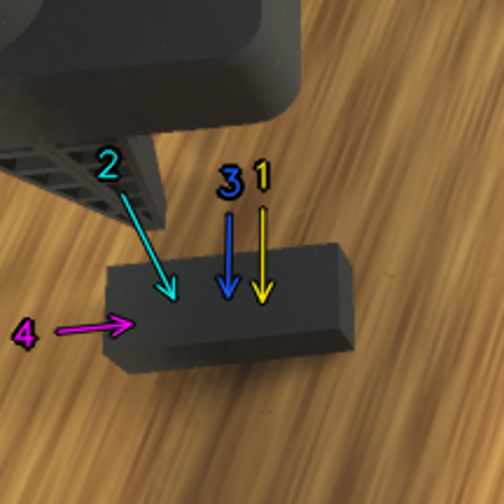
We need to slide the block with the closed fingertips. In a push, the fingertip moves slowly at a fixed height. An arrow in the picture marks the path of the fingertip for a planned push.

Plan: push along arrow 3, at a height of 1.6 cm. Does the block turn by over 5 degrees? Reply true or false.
false
